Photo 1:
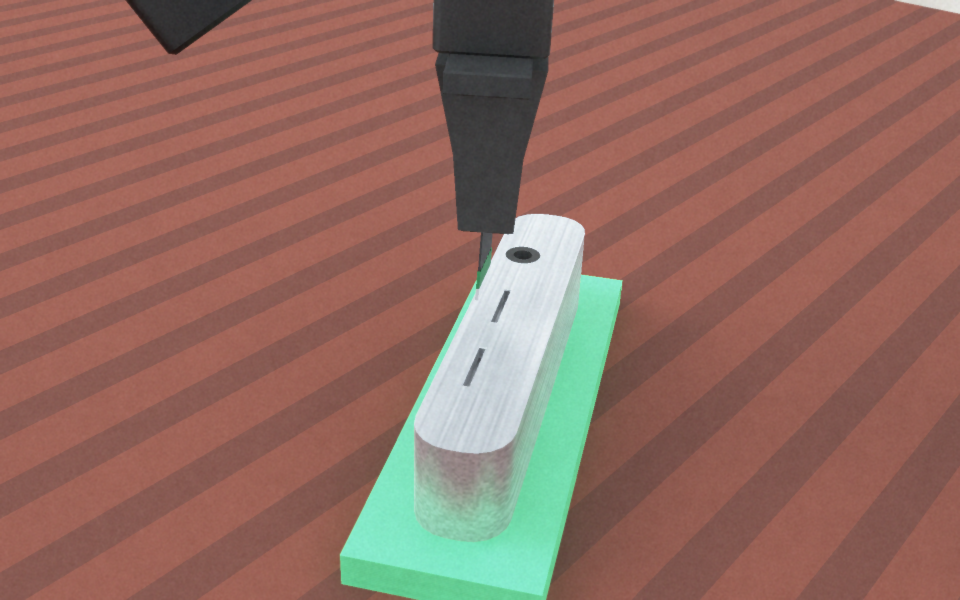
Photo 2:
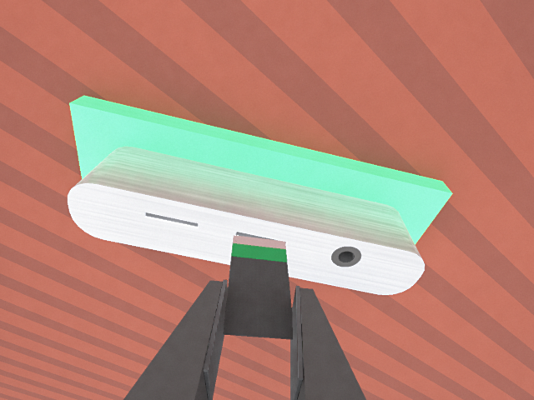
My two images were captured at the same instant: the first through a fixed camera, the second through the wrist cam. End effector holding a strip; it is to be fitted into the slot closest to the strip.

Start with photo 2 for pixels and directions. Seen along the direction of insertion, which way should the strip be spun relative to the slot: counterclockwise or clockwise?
It should be spun clockwise.

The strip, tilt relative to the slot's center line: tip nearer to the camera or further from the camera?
Nearer

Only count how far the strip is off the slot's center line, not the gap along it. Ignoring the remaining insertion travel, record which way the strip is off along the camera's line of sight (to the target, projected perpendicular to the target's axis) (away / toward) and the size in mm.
Toward, 6.1 mm

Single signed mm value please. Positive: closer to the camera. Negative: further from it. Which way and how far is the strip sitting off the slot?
6.1

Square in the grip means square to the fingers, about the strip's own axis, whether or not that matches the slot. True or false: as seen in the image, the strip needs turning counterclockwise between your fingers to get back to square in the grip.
True

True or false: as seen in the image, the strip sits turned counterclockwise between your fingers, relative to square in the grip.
False

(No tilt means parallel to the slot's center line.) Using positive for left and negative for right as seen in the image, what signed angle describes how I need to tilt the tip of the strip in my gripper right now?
-4.7°

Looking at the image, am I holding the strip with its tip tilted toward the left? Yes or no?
Yes

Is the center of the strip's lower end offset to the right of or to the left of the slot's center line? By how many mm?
Left, 0.7 mm
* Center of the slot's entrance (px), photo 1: [500, 305]
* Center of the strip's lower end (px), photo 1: [482, 287]
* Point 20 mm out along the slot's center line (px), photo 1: [503, 251]
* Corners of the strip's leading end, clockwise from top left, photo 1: [486, 274], [489, 275], [478, 300], [474, 300]
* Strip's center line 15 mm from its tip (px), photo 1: [485, 244]
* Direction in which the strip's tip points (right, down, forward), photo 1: [-0.07, 0.89, 0.45]
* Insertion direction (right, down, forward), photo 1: [-0.03, 0.86, 0.52]
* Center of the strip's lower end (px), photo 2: [259, 239]
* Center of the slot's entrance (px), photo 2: [261, 239]
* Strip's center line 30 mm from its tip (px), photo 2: [259, 312]
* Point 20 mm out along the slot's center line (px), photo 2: [257, 278]
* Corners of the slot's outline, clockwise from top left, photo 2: [236, 232], [286, 242], [285, 246], [235, 235]
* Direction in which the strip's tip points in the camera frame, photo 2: [-0.02, -0.61, 0.79]
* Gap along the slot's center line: 6.7 mm
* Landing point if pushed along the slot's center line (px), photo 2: [260, 227]
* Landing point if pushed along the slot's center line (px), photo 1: [481, 305]
